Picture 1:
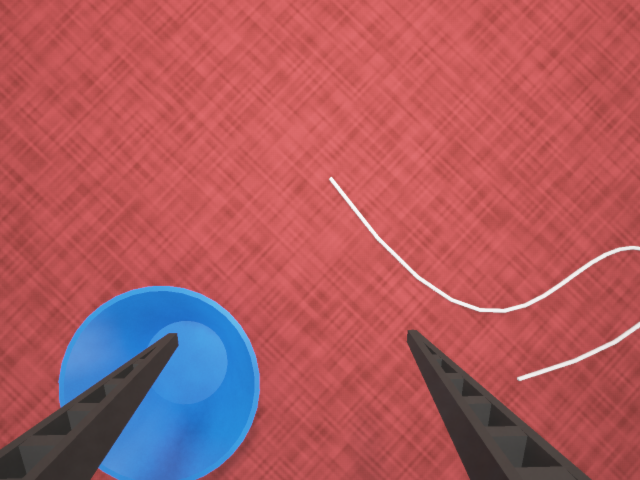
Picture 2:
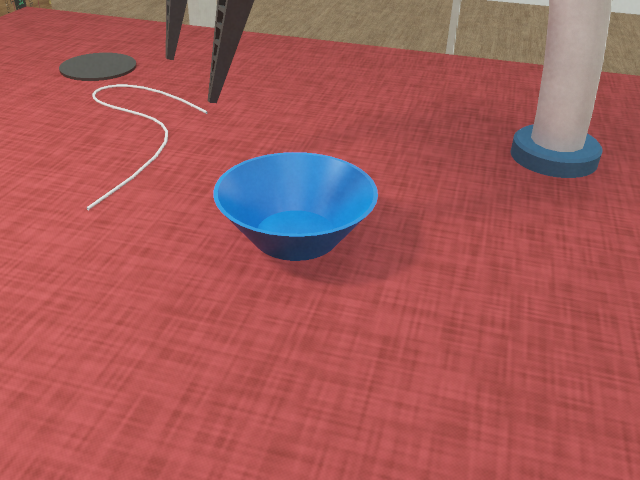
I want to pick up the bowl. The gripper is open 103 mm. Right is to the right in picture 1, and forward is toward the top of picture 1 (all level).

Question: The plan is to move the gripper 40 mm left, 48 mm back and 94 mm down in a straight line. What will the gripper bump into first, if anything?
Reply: Nothing
